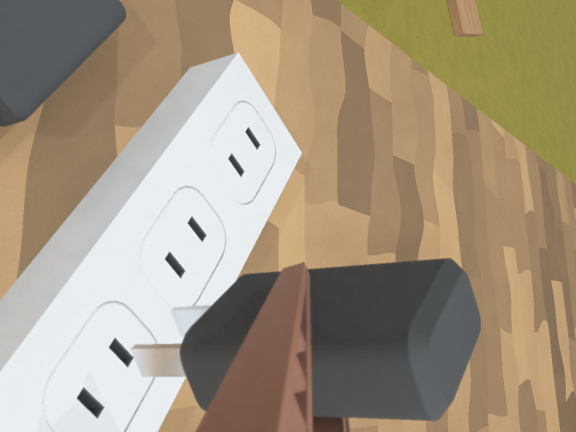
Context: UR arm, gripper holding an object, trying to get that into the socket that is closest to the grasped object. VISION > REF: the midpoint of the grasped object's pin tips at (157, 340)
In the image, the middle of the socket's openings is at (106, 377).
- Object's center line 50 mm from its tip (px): (377, 335)
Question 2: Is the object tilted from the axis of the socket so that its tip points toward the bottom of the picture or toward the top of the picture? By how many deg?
Up, 1°
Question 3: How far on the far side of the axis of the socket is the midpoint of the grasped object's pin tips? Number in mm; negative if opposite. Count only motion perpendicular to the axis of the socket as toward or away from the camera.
-7.4
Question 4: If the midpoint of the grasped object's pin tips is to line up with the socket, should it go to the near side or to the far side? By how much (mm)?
Far side, 7.4 mm
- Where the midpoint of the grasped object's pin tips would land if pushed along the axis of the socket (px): (81, 344)
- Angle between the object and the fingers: 65°
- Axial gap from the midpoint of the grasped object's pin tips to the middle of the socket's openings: 23.1 mm
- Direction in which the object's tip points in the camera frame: [-0.86, 0.18, 0.48]
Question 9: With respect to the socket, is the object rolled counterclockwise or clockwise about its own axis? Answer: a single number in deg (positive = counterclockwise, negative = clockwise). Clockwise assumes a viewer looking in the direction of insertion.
-18
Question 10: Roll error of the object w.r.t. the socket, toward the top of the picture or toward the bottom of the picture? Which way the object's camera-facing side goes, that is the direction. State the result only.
Up
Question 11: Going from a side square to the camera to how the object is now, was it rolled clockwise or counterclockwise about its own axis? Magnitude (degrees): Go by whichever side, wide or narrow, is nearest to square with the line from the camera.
Counterclockwise, 35°
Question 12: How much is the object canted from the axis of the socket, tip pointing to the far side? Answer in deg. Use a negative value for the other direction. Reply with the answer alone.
-2
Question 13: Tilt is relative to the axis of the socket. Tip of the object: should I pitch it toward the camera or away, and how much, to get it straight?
Away, 2°
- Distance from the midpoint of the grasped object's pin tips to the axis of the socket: 10.1 mm
